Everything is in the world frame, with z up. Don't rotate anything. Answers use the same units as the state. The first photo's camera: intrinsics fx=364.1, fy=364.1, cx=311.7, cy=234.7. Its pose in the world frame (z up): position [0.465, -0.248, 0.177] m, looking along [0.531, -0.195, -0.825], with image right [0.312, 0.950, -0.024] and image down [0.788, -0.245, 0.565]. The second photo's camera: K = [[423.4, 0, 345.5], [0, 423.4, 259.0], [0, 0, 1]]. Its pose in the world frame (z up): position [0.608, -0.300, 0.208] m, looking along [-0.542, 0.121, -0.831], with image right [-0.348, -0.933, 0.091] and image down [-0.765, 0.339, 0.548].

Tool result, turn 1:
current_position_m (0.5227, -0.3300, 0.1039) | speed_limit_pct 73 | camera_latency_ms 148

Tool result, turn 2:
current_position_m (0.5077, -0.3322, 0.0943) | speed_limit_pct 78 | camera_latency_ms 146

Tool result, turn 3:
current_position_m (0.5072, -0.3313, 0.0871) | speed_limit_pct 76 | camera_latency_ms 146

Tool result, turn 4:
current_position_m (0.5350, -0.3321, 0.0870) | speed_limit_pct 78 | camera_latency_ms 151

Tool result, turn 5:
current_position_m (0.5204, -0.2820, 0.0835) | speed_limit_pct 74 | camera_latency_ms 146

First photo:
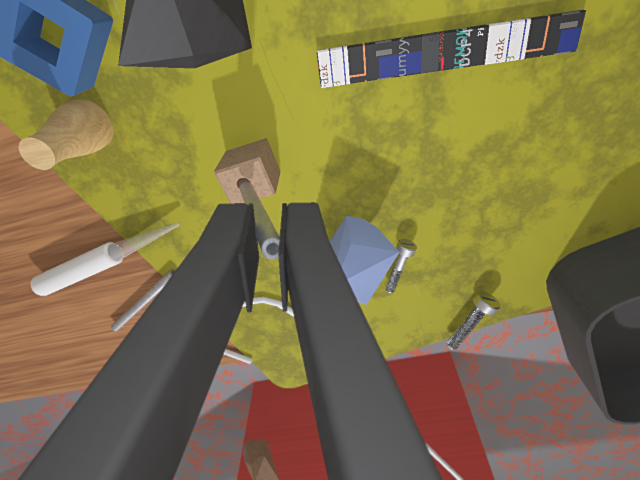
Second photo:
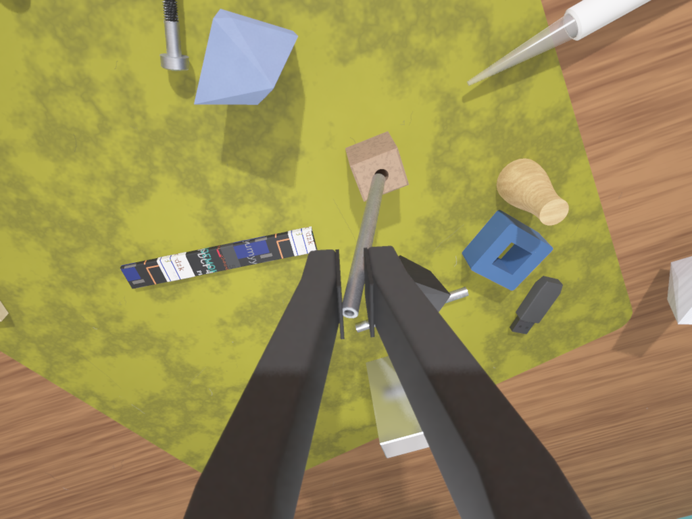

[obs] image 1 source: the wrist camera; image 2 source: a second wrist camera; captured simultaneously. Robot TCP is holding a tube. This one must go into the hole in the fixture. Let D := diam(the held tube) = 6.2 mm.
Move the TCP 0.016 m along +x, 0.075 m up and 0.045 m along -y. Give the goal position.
(0.5364, -0.3270, 0.1585)

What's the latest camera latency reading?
146 ms

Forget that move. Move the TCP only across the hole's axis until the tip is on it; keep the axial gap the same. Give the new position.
(0.5198, -0.2837, 0.0835)
